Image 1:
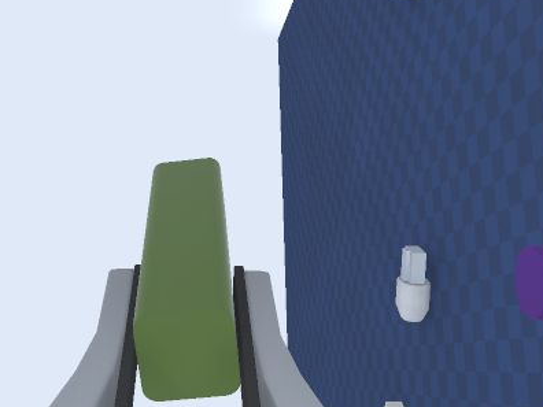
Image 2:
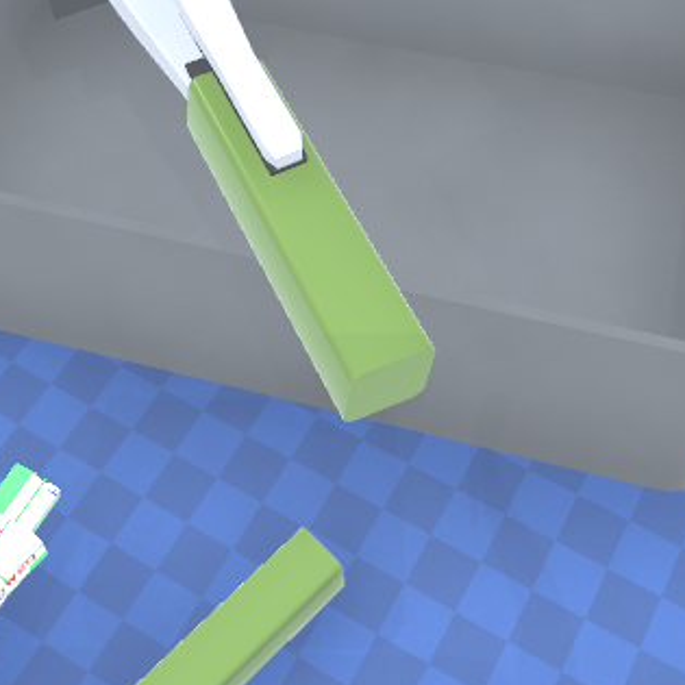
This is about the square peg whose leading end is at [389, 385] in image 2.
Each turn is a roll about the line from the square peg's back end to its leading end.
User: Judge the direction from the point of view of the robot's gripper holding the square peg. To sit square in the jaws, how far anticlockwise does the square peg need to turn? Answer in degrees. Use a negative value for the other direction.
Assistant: -7.3
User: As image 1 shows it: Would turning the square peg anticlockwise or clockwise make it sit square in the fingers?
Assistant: clockwise
